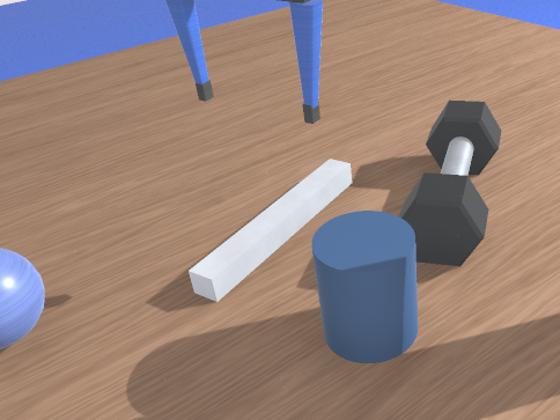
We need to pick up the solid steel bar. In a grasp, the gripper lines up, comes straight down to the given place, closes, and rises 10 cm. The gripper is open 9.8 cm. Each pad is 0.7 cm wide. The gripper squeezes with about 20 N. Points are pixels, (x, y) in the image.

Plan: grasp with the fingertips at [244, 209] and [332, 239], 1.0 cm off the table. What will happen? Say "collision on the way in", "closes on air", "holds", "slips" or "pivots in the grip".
holds
